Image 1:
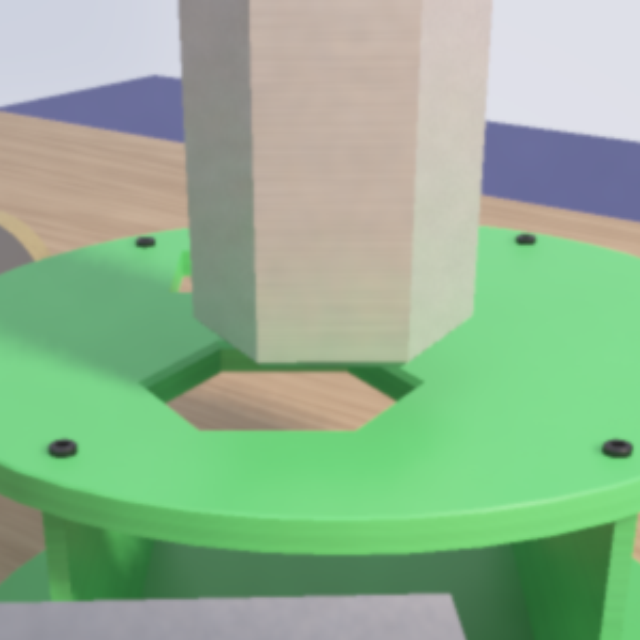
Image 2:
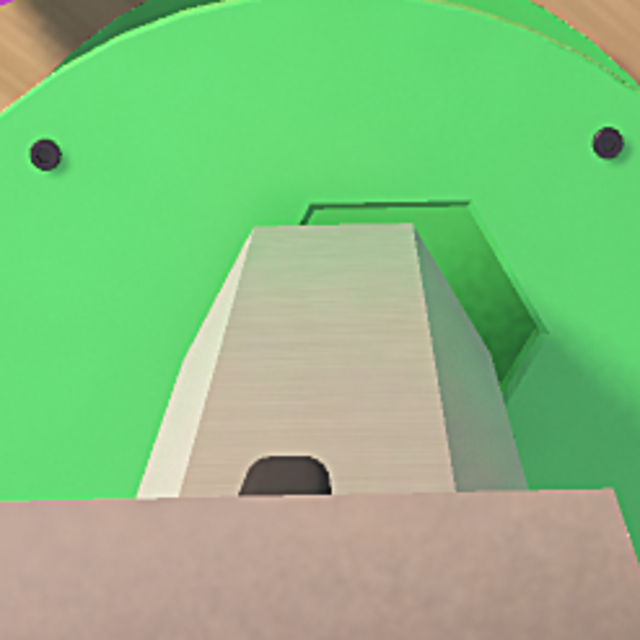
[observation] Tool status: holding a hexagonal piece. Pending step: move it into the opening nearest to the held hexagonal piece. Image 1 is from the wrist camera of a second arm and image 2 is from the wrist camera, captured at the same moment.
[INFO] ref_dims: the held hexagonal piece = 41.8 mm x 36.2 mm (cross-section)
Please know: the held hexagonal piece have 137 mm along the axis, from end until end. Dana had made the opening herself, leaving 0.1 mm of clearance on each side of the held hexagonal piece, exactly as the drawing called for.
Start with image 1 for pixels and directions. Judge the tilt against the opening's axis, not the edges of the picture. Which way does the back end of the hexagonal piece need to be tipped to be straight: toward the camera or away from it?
The back end needs to be tipped away from the camera.
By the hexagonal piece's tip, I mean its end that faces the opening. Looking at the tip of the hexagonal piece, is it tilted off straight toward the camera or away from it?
Away
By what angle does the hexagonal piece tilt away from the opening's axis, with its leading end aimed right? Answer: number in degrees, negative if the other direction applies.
0.2
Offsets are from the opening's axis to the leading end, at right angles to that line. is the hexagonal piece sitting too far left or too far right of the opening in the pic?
too far right
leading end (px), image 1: (332, 323)
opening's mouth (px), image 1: (280, 382)
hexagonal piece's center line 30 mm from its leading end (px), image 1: (333, 115)
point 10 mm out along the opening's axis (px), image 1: (280, 319)
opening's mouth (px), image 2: (393, 337)
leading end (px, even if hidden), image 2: (337, 355)
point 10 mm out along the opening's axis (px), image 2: (394, 358)
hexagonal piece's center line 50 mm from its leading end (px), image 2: (332, 479)
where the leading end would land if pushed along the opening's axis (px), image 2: (337, 335)
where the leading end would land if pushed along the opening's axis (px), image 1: (331, 383)
